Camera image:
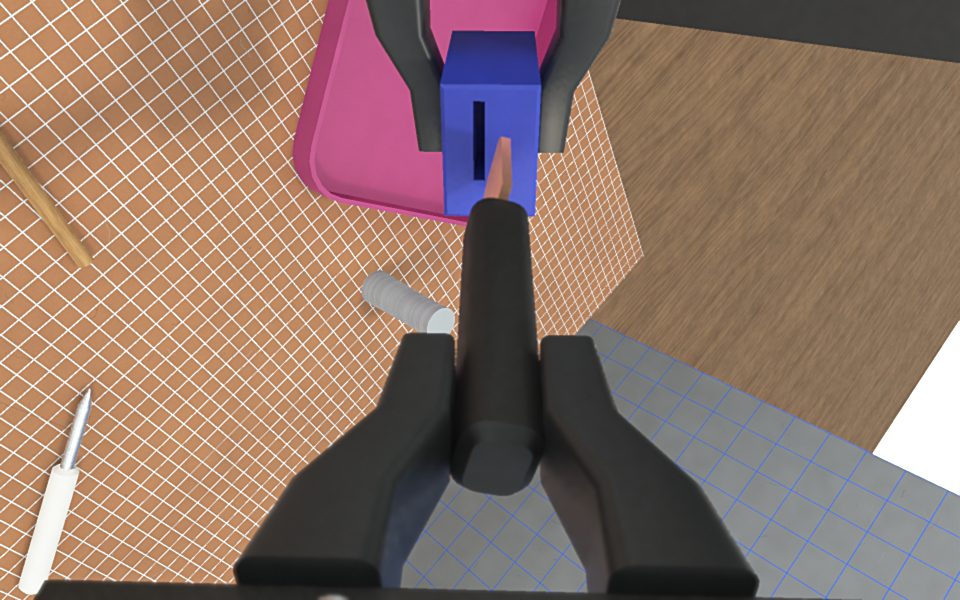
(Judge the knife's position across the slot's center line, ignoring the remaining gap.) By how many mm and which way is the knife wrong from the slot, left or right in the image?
4.4 mm right
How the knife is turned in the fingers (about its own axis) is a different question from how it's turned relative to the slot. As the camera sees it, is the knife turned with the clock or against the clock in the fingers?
with
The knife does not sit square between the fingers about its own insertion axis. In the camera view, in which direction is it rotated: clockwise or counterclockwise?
Clockwise
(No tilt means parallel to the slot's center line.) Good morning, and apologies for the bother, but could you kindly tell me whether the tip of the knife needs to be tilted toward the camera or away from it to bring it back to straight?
Away
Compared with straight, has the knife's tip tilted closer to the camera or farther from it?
Closer to the camera.
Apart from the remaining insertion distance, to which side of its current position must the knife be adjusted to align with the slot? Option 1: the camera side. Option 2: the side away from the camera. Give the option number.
1
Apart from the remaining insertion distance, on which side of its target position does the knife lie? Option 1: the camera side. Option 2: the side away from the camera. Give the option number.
2
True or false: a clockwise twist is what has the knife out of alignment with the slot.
True
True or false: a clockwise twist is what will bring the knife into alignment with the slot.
False
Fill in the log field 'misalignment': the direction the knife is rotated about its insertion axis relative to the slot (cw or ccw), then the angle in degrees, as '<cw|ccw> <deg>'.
cw 14
